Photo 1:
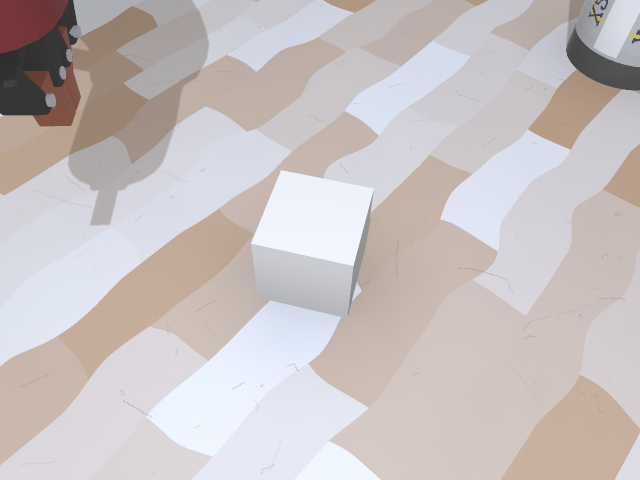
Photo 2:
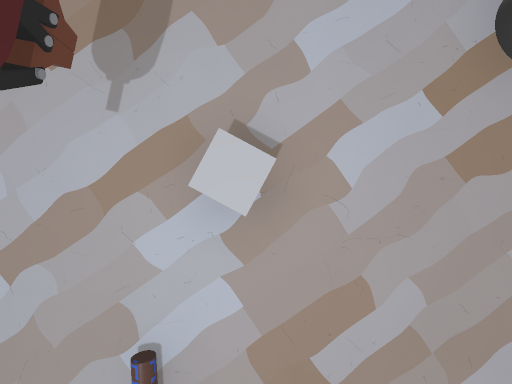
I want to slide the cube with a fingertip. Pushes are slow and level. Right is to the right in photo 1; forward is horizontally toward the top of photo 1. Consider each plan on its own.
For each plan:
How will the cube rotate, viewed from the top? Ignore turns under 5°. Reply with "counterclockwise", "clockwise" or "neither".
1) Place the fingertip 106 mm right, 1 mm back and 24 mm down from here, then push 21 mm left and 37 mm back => counterclockwise
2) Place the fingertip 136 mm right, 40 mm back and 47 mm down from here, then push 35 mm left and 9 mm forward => counterclockwise
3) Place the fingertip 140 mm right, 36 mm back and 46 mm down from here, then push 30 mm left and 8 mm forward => counterclockwise
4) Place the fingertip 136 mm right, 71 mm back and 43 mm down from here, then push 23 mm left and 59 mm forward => counterclockwise
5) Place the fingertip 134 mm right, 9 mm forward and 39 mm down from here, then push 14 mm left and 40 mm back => clockwise
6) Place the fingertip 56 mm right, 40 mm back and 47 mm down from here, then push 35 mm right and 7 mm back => counterclockwise
